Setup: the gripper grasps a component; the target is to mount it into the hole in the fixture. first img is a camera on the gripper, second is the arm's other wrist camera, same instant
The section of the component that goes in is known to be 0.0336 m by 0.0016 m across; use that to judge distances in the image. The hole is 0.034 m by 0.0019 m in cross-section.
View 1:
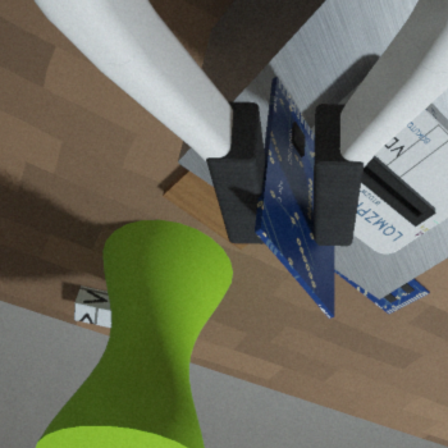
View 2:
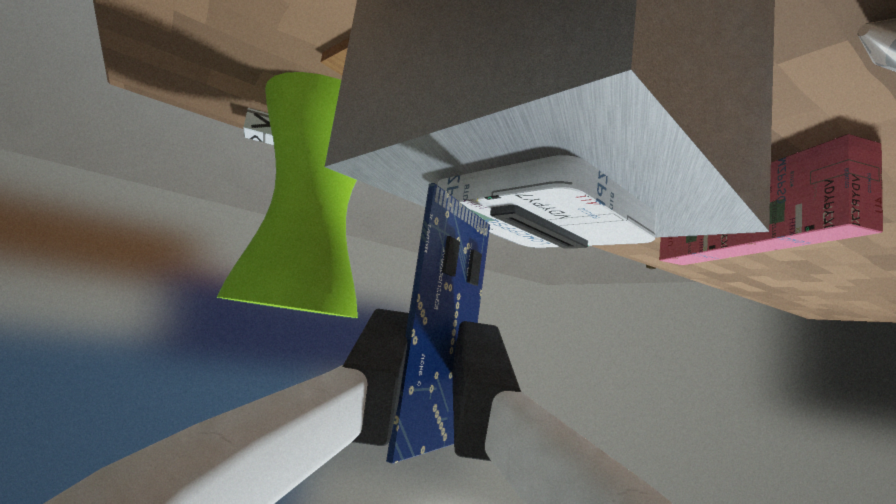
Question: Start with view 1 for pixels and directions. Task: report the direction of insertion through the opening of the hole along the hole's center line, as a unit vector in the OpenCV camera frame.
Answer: [0.02, -0.80, 0.60]
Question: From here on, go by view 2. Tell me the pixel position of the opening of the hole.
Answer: x=542, y=233
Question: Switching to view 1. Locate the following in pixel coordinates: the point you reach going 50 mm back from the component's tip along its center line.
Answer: x=299, y=246
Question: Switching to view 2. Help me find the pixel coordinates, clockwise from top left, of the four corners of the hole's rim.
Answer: x=506, y=218, x=512, y=217, x=572, y=245, x=567, y=246
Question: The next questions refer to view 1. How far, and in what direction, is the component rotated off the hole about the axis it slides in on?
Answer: 18 degrees clockwise
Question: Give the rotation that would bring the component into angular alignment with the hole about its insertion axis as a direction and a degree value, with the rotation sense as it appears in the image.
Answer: anticlockwise 18 deg
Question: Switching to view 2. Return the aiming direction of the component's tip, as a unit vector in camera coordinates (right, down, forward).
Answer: [0.14, -0.98, 0.16]
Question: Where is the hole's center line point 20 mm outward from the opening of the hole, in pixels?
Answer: x=535, y=296
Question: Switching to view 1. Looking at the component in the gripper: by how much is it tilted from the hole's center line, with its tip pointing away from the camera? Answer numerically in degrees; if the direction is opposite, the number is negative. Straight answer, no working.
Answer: 0
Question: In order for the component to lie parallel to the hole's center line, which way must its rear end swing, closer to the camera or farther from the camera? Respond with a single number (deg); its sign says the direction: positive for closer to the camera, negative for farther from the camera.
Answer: 0
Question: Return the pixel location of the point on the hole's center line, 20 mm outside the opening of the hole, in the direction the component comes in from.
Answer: x=390, y=230
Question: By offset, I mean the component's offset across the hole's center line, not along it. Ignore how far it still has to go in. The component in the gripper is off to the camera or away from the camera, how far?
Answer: To the camera, 26.1 mm.
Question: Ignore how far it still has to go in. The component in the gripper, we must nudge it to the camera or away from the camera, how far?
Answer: Away from the camera, 26.1 mm.
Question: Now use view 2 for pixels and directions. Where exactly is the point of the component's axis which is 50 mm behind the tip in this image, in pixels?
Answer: x=435, y=406
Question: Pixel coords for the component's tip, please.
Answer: x=463, y=206
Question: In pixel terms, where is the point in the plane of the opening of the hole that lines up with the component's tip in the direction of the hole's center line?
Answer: x=464, y=198
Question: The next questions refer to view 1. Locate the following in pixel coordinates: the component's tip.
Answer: x=305, y=124
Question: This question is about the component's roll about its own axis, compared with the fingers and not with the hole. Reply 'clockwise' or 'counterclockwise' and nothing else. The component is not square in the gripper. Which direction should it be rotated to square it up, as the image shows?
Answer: clockwise
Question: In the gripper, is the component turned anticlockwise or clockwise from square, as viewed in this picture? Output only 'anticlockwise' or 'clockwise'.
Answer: anticlockwise
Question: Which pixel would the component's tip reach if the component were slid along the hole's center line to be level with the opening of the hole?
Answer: x=305, y=120
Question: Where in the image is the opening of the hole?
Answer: x=386, y=187
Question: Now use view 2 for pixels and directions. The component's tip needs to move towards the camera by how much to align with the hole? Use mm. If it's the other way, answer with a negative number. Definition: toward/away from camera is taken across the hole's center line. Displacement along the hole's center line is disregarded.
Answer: -27.6
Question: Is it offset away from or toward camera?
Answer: Toward
